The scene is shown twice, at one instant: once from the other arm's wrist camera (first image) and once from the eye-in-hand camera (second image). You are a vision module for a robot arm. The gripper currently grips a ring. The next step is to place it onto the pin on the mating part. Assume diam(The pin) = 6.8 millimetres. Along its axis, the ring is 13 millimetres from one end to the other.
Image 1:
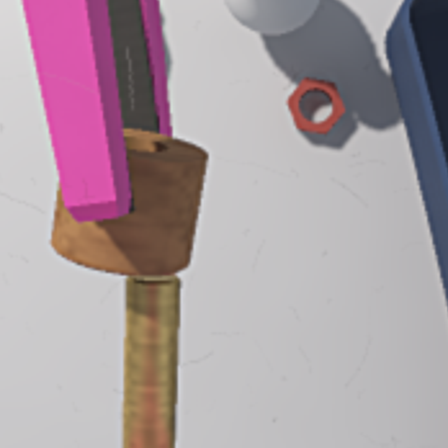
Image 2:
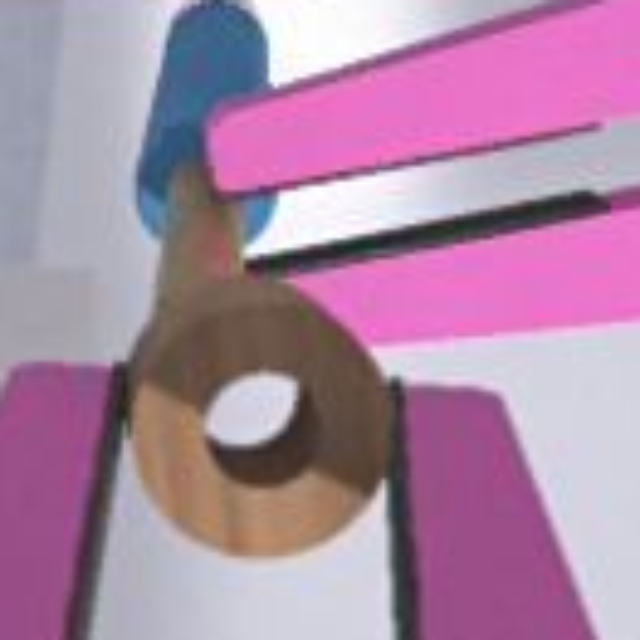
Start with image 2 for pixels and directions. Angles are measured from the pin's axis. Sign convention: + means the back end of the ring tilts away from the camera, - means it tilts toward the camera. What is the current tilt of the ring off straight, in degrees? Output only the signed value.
-9
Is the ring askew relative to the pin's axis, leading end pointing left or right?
left
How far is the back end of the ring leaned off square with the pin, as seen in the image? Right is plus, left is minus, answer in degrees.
6°
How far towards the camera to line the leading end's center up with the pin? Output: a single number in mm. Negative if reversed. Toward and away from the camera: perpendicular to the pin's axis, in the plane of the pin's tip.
+3.4
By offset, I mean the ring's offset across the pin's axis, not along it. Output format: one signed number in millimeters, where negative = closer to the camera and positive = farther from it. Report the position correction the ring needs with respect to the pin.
-3.4
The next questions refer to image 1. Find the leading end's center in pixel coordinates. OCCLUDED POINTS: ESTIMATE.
(120, 253)
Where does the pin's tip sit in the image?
(153, 275)
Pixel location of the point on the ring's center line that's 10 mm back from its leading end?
(132, 172)
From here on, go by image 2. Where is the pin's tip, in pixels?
(196, 331)
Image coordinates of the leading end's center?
(242, 392)
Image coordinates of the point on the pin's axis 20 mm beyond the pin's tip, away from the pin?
(188, 428)
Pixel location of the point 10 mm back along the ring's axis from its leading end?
(258, 421)
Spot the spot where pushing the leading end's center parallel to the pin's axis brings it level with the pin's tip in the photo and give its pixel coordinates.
(242, 378)
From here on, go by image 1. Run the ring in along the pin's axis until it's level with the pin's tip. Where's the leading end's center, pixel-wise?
(119, 279)
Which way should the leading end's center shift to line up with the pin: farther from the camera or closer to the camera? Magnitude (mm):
farther, 2.6 mm
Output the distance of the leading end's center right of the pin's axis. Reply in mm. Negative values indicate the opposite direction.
-4.1
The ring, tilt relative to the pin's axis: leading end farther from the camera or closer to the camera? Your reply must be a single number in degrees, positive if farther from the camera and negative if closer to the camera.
+7
